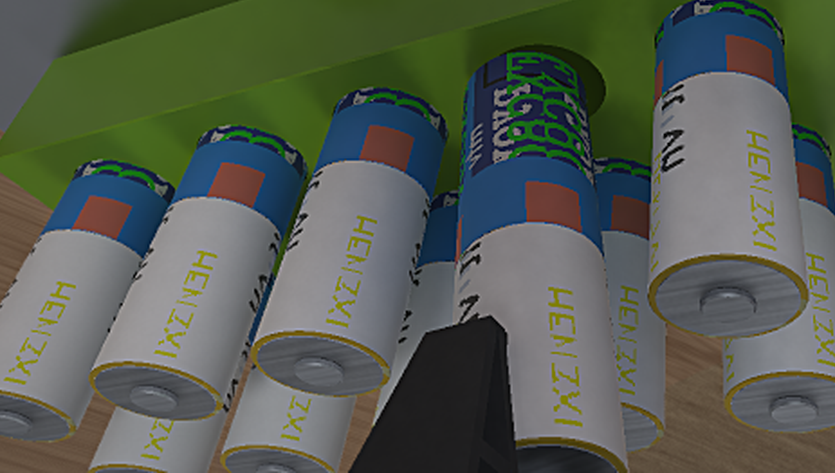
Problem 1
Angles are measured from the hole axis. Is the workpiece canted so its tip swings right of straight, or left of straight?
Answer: Left
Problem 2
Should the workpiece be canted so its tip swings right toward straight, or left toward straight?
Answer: Right
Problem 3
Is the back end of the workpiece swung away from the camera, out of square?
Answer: No
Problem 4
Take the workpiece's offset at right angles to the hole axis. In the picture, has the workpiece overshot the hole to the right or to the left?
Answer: It has overshot to the left.
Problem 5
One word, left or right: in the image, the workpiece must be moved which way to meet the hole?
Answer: right
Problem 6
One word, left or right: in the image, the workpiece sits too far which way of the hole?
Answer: left
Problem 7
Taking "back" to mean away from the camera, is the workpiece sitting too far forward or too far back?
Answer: too far forward
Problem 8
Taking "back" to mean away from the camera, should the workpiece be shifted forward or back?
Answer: back
